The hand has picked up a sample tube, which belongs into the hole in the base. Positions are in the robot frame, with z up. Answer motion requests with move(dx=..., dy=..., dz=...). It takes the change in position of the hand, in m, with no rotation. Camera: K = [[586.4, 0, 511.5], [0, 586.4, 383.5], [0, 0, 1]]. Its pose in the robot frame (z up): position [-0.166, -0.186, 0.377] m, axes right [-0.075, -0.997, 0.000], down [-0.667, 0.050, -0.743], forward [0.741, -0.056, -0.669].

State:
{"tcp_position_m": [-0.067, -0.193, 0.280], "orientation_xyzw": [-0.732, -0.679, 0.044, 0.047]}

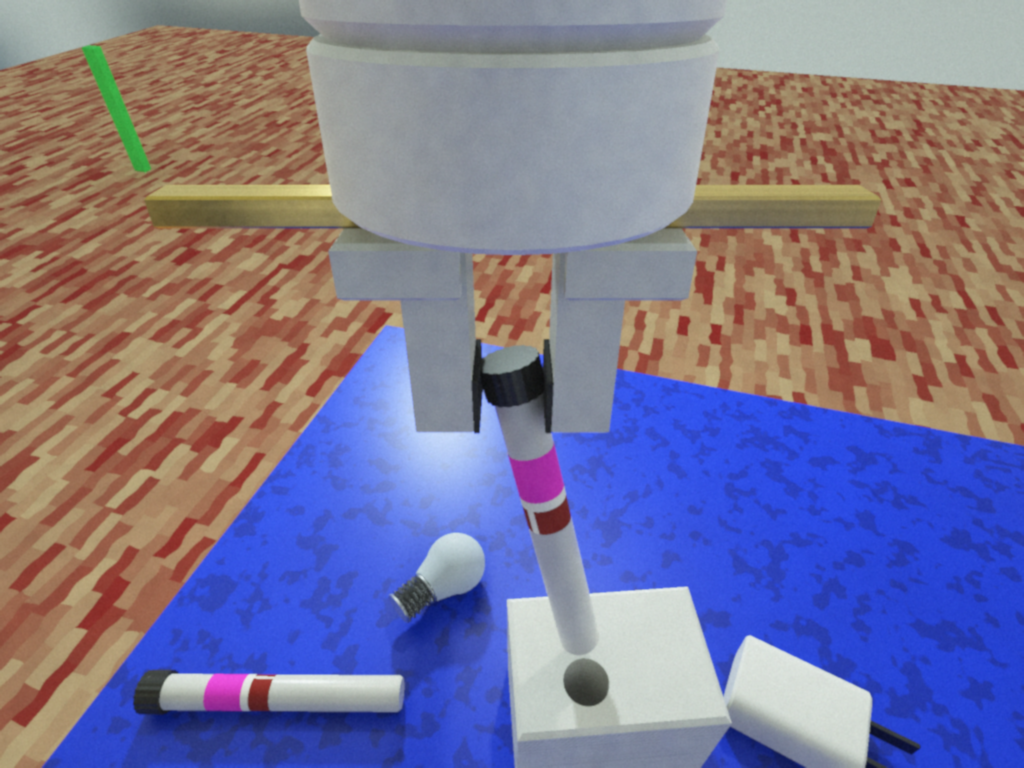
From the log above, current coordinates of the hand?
[-0.067, -0.193, 0.280]
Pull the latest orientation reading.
[-0.732, -0.679, 0.044, 0.047]
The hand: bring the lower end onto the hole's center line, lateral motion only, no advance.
move(dx=-0.009, dy=-0.001, dz=0.000)
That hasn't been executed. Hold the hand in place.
move(dx=0.000, dy=0.000, dz=0.000)
